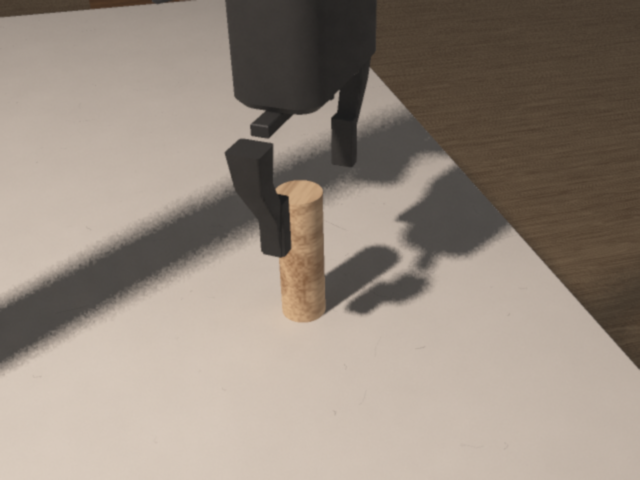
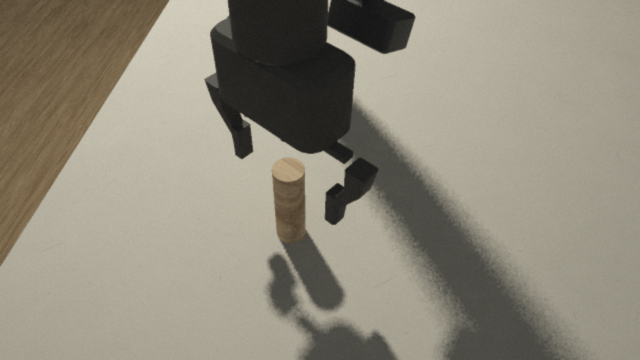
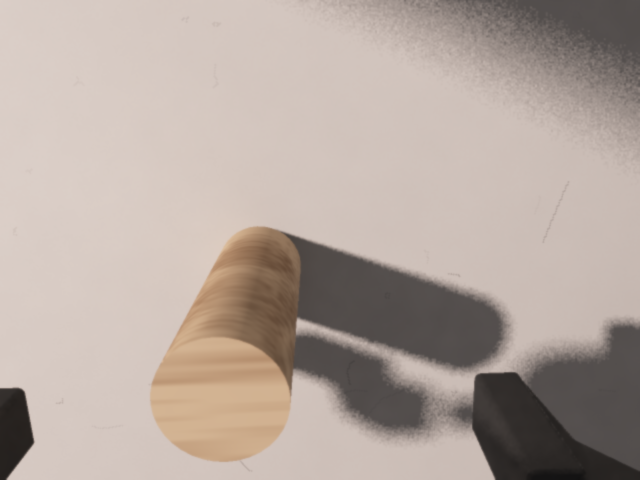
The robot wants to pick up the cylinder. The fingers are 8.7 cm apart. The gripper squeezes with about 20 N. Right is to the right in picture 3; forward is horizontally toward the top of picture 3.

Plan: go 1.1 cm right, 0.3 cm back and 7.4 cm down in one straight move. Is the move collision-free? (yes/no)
no
